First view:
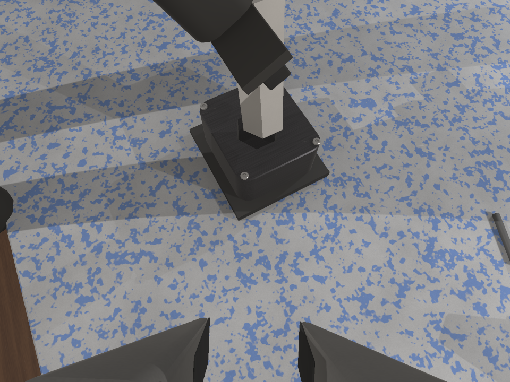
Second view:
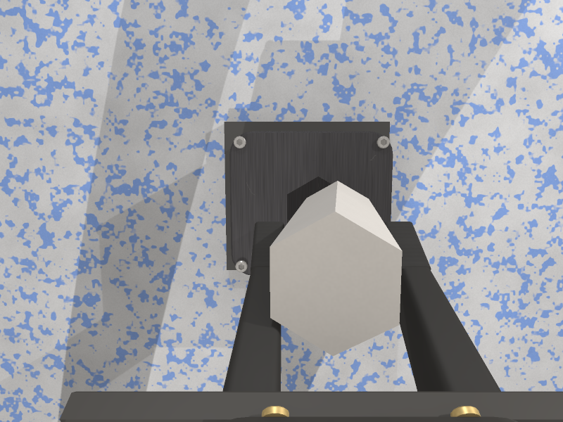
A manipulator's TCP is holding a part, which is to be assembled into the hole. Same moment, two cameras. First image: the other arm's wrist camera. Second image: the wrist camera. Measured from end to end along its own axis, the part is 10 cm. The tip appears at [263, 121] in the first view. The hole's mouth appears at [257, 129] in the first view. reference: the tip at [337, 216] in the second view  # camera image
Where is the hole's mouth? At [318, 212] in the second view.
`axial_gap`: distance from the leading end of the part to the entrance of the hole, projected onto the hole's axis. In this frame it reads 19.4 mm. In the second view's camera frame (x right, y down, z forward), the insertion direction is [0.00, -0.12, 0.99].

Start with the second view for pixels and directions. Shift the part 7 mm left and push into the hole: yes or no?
No. Tilt the part's back end 8° right, pivoting on its tip. Then make that move, and slide it straight in.
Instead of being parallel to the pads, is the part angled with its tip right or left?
Right
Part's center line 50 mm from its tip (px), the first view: [260, 66]
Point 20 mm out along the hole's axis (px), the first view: [257, 114]
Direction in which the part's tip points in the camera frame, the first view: [0.06, 0.51, 0.86]
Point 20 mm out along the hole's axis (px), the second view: [321, 217]
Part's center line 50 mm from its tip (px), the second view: [336, 238]
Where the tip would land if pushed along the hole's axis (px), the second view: [332, 210]
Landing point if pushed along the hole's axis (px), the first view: [262, 135]
